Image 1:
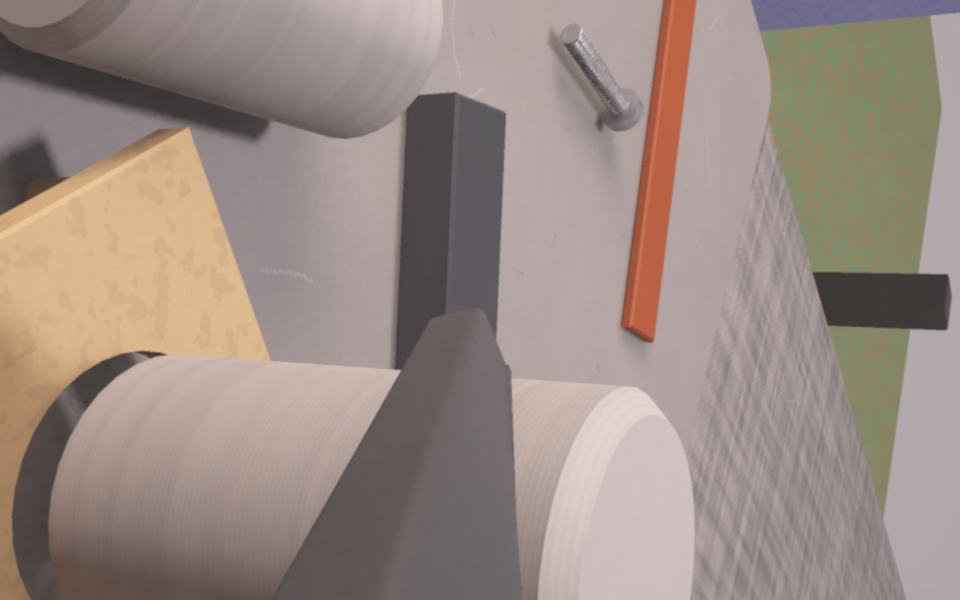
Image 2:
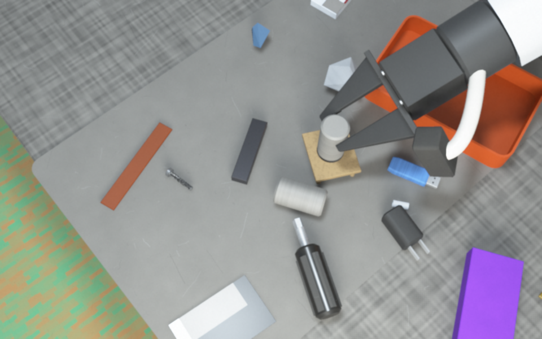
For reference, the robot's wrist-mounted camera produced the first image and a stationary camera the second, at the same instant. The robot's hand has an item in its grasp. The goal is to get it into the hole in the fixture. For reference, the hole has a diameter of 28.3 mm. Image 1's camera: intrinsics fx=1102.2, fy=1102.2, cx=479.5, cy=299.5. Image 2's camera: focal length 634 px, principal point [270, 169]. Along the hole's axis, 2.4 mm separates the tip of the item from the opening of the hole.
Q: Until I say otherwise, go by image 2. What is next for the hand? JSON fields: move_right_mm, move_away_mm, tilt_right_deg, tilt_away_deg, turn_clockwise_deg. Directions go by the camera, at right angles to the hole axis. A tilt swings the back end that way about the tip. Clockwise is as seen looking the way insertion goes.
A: {"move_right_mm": 0.0, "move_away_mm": 0.0, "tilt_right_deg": 1, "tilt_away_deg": 0, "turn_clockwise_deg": 0}
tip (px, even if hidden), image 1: [154, 497]
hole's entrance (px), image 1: [136, 494]
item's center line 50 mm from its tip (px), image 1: [640, 574]
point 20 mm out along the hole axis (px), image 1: [296, 521]
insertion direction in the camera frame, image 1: [-0.87, -0.03, 0.50]
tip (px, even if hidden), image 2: [330, 149]
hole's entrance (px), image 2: [330, 150]
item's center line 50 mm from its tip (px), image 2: [335, 126]
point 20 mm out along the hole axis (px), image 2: [332, 141]
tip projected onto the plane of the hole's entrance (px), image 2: [330, 150]
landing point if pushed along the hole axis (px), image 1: [136, 494]
